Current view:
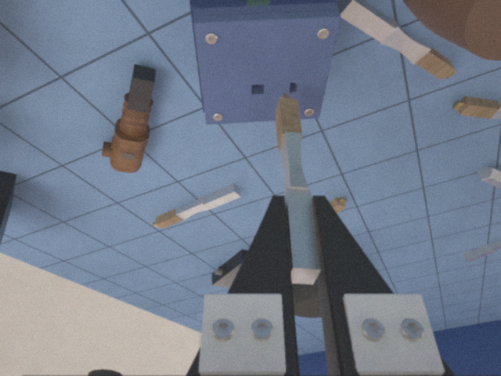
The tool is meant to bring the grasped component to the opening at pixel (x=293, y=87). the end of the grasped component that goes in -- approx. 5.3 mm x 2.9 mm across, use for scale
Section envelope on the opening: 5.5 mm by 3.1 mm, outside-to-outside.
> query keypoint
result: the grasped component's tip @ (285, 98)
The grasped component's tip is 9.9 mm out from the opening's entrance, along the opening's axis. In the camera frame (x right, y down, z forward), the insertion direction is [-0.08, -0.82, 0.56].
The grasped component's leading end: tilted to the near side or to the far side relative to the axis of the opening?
Far side
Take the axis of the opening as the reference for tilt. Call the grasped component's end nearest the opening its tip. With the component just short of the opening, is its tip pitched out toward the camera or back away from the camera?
Back away from the camera
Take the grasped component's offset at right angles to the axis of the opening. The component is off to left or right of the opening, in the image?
Left
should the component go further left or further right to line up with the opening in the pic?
further right
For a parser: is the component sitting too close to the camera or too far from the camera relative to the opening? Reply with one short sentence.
It is too close to the camera.
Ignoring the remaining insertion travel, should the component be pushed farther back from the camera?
Yes.
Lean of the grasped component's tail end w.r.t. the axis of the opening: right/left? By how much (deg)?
3° left
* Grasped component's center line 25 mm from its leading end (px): (290, 143)
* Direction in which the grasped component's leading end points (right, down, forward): [0.00, -0.76, 0.65]
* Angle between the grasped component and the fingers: 0°
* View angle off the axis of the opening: 43°
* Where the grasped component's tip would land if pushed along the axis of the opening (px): (282, 81)
